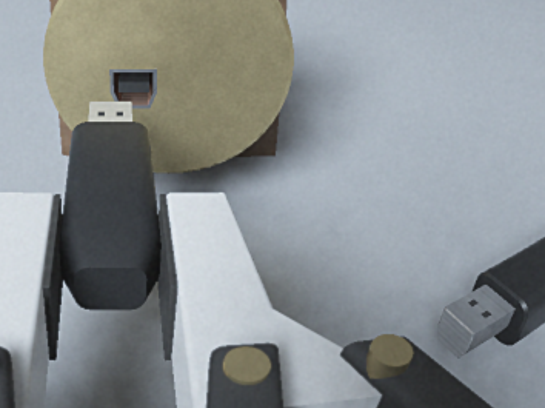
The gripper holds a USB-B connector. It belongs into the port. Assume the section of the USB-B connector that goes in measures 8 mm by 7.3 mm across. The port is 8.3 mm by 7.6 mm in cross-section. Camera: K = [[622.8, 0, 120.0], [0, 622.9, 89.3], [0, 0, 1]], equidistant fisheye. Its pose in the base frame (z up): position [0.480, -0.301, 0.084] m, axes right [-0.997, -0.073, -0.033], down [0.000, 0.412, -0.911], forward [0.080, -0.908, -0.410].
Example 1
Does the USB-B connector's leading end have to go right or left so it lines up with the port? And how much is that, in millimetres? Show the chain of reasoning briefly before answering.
Tip at (110, 117), port at (133, 88)
Gap along the axis ≈ 9.0 mm
Pushed straight in, it lands at (114, 98)
Its miss has a component of 17.6 px left
Scale that way ≈ 4.8 px/mm
Offset = 17.6 / 4.8 = 3.7 mm
Answer: right, 3.7 mm
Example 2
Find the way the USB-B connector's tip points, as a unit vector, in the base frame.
[0.09, -1.00, 0.01]
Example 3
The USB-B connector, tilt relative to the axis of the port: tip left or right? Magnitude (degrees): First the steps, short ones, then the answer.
Tip at (110, 117)
30 mm back along its center line: (110, 206)
If it were straight, that would be at (93, 205)
The difference has a component of 16.7 px right
At about 6.48 px/mm, that's 16.7 / 6.48 = 2.6 mm
Its back end leans asin(2.6 / 30) = 5° that way, so its tip points left
Answer: left, 5°
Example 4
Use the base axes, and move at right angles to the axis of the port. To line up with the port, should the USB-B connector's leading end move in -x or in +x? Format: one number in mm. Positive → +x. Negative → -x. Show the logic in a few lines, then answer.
Move right ≈ 3.7 mm, along [-0.98, 0.00, -0.18]
Move away from the camera ≈ -2.8 mm, along [0.18, 0.00, -0.98]
x: 3.7 × -0.98 + -2.8 × 0.18 = -4.1 mm
Answer: -4.1
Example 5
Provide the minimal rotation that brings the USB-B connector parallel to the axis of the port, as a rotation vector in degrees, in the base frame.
[0, 0, -5]
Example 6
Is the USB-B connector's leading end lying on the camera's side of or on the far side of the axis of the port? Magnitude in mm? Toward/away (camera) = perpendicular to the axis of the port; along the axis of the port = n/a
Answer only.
far side, 2.8 mm
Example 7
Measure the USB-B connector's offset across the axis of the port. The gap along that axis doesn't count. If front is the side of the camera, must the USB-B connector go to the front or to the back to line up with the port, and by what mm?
To the front, 2.8 mm.
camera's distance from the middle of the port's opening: 12.9 cm
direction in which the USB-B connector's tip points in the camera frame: [-0.01, -0.42, 0.91]
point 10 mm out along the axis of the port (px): (130, 110)
